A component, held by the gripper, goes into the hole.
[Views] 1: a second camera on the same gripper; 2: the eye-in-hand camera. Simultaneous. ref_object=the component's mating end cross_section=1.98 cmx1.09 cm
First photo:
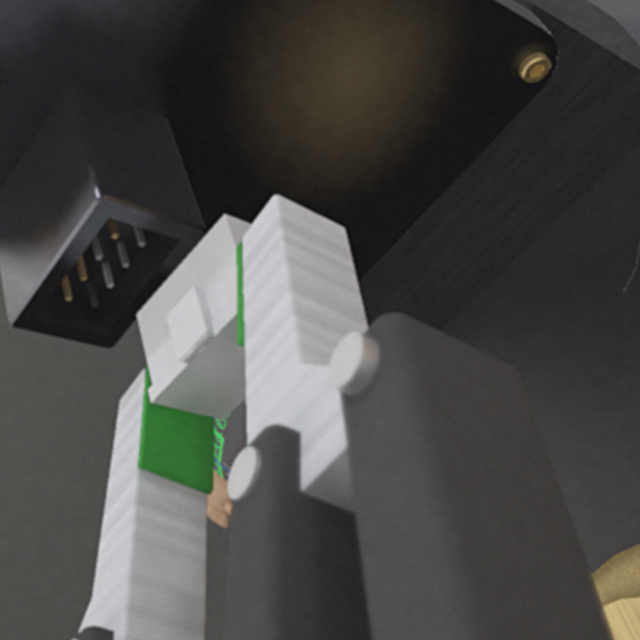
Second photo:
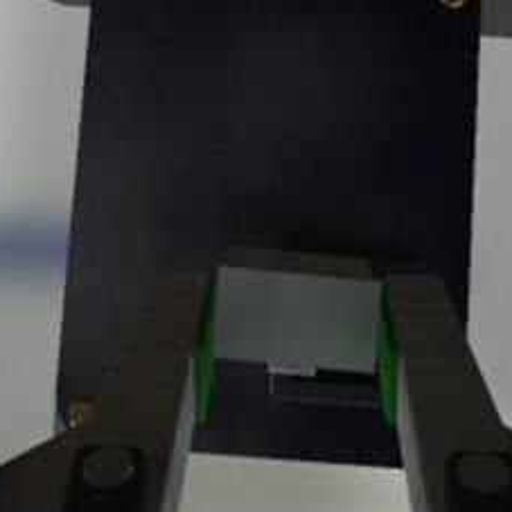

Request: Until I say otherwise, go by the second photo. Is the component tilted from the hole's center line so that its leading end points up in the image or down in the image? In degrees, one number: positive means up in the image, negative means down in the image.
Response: 1.4

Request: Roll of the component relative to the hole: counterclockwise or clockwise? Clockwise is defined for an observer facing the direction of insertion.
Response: Clockwise

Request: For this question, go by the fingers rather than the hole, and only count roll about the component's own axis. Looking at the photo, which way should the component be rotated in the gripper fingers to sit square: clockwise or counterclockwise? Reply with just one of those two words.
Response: counterclockwise

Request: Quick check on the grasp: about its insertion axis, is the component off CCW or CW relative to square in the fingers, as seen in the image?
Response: CW

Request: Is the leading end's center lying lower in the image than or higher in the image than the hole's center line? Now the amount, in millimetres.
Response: 9.5 mm higher

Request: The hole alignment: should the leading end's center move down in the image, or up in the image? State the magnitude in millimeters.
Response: 9.5 mm down

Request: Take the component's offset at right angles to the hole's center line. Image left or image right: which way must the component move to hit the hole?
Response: Image right
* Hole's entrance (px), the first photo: (106, 280)
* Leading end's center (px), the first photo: (212, 276)
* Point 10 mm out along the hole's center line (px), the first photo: (121, 336)
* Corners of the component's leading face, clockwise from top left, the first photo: (224, 212), (290, 238), (201, 332), (136, 312)
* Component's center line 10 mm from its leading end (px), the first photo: (230, 334)
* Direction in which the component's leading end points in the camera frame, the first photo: [-0.23, -0.73, 0.64]
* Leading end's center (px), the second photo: (294, 290)
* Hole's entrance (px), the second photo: (358, 347)
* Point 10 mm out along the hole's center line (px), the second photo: (363, 368)
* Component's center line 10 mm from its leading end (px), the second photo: (295, 310)
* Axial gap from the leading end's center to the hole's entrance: 5.7 mm
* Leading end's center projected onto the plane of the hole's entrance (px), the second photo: (294, 281)
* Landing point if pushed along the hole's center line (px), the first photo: (201, 245)

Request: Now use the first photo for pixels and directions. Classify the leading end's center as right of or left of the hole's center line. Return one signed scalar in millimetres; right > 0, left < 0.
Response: 13.5
